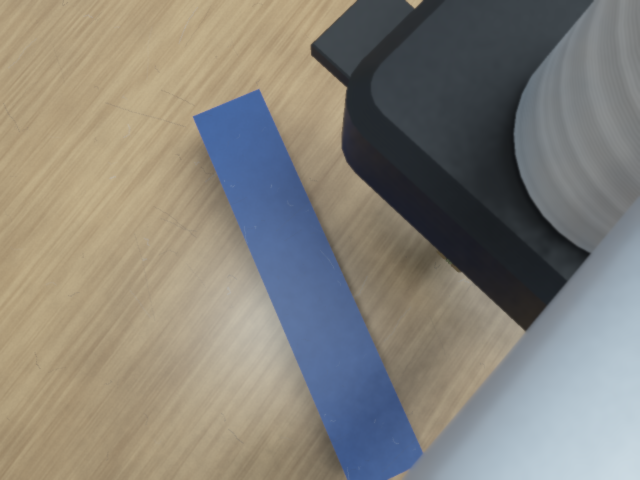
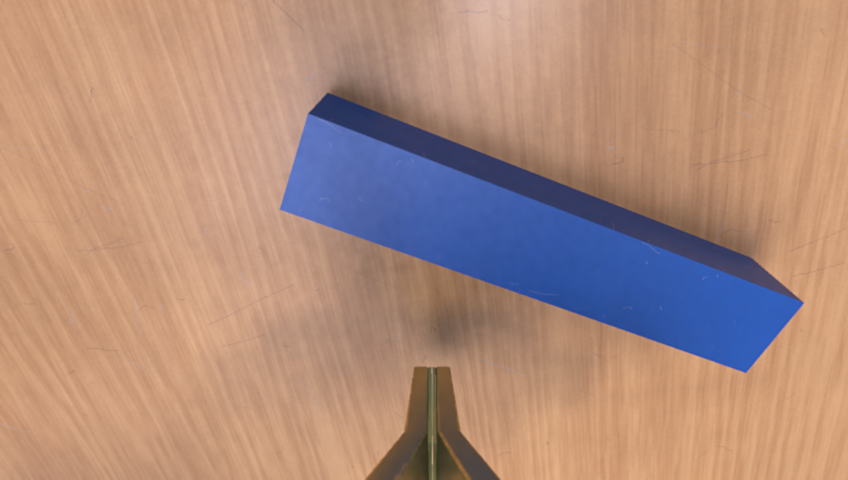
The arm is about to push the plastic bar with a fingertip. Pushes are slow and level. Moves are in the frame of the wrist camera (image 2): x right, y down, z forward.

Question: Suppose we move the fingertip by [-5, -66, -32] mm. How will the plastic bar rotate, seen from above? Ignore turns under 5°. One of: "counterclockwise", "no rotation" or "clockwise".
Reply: clockwise

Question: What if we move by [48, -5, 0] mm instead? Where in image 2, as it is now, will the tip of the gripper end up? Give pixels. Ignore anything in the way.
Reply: [585, 375]

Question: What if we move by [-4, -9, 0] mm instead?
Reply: [418, 364]
